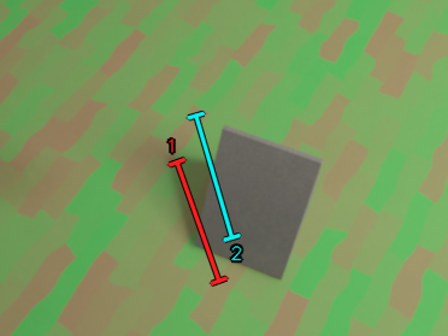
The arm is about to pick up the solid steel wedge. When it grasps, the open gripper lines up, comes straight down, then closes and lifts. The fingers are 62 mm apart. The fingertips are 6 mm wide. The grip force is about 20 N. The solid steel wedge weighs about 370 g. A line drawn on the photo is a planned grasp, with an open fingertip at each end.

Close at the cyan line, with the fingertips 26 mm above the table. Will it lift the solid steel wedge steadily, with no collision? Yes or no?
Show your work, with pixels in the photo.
Open fingertips: (196, 115) and (231, 237)
Way in: clear.
The fingers overlap it by 6 mm from their tips.
They meet a corner or a slope.
That's too steep for friction to hold.
Answer: No
